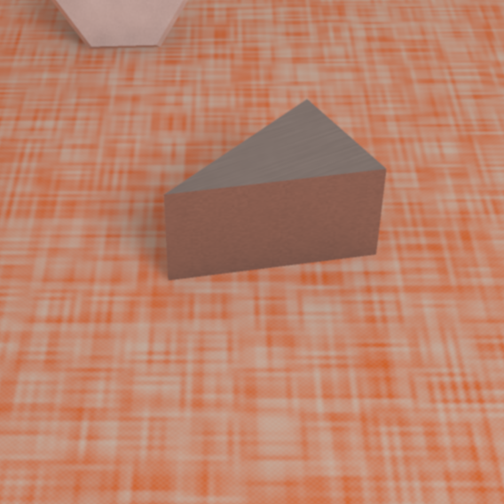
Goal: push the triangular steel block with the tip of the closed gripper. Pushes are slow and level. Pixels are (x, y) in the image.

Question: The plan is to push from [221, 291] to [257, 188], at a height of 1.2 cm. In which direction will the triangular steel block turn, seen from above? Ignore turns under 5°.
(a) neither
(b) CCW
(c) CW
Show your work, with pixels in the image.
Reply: In the image, it goes mostly up.
The center of mass is at [285, 196]. Projected to the push's height, it's at [284, 213].
The push's line passes left of the center of mass.
Pushing up, left of the center of mass, turns it clockwise.
Answer: c
